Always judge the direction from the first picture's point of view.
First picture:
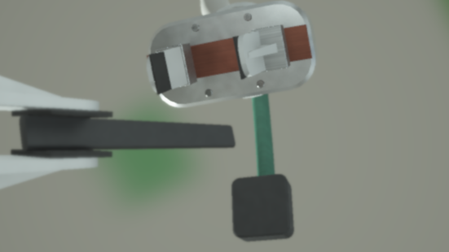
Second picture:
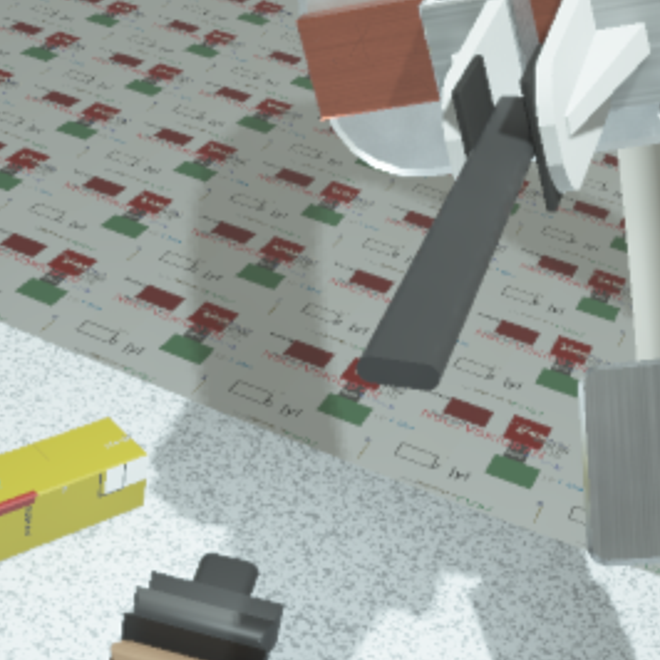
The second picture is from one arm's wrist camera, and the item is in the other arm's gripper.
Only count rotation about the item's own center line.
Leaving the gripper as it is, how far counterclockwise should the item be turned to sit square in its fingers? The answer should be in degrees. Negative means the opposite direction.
-15
